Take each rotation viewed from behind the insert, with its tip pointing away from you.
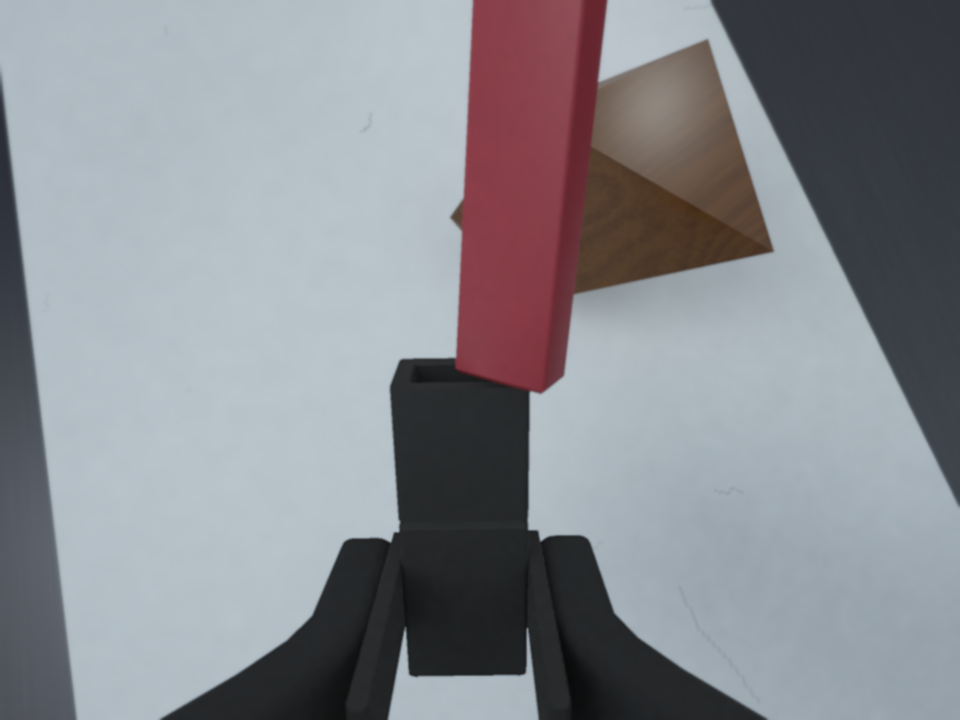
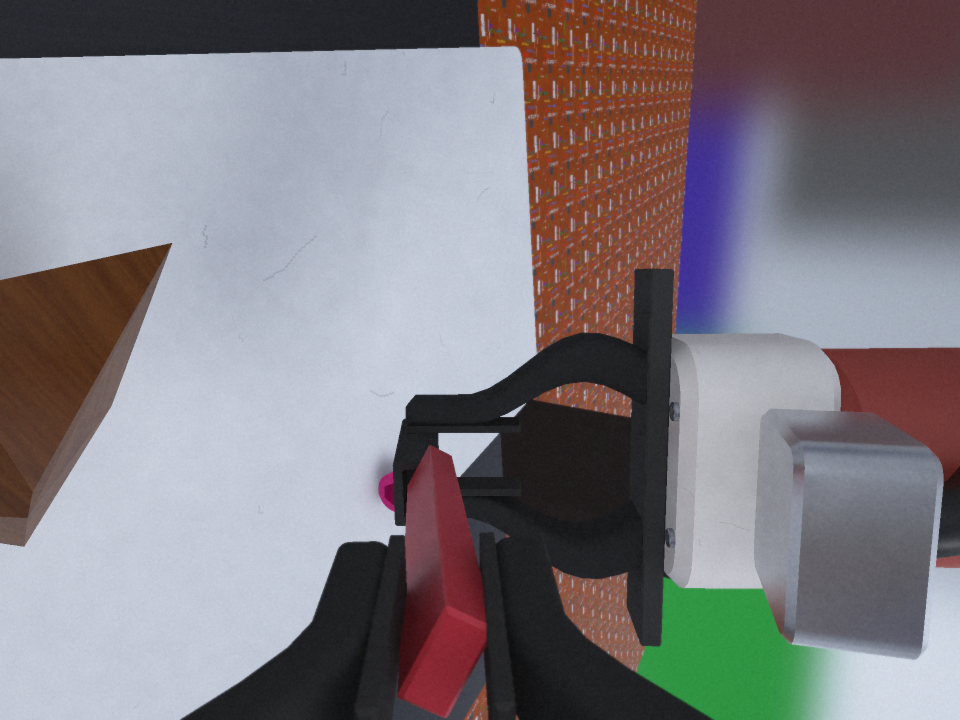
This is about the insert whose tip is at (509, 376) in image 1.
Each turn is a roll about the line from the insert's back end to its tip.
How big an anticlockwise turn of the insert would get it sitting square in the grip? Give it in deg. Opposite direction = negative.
29
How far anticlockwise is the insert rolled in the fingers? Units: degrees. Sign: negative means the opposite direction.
-29
